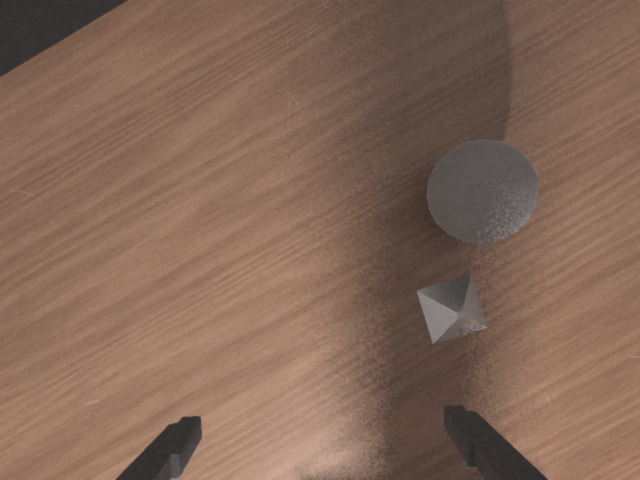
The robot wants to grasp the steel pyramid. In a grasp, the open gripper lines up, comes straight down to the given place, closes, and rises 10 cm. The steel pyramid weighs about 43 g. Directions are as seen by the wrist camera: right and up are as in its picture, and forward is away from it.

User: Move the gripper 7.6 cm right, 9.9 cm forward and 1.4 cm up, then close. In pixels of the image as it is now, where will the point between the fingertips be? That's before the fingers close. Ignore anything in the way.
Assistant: (457, 312)

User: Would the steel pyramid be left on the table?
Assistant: Yes

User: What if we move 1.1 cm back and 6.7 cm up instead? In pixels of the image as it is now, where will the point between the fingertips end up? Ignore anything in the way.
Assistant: (322, 195)

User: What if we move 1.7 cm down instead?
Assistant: (322, 476)
